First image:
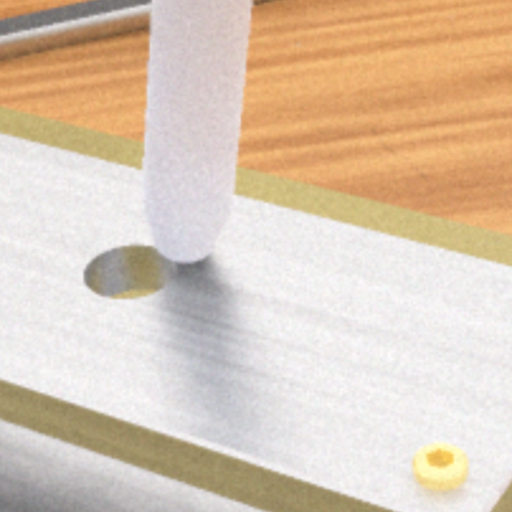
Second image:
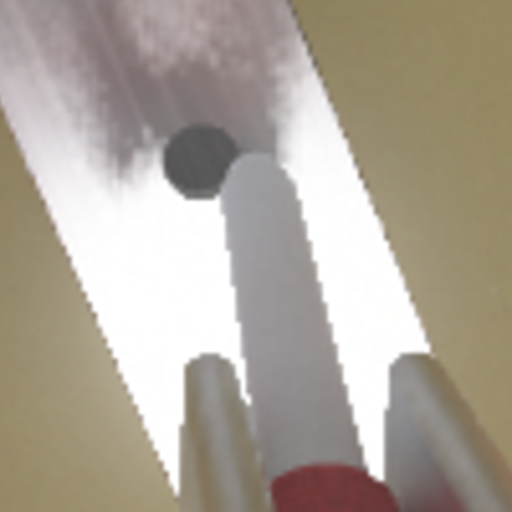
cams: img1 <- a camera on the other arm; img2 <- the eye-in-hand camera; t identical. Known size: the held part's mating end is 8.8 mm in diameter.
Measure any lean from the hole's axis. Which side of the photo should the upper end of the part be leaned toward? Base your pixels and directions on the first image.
The left.

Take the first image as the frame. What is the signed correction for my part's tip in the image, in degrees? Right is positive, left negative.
7°

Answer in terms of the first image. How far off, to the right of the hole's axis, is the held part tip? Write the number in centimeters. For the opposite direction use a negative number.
0.6

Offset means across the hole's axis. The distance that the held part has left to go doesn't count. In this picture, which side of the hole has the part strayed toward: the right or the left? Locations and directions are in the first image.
It has strayed toward the right.

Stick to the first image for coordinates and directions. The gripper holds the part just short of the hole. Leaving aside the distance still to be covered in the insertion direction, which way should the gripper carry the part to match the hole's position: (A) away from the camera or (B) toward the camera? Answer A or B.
B

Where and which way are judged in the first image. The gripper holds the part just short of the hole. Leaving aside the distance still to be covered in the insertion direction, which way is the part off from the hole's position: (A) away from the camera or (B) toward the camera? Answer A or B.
A

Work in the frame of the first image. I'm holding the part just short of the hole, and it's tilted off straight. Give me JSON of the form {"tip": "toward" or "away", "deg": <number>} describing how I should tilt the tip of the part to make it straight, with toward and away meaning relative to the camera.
{"tip": "toward", "deg": 13}
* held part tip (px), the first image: [184, 240]
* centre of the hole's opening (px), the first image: [129, 271]
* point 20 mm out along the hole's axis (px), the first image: [107, 94]
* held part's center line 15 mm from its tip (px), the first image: [192, 129]
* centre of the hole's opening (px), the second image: [201, 163]
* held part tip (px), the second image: [254, 175]
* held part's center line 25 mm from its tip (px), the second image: [278, 298]
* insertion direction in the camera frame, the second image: [0.00, -0.18, 0.98]
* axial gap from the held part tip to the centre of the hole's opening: 0.1 cm
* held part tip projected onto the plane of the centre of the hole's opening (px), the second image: [252, 172]
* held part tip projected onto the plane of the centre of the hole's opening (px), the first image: [185, 252]
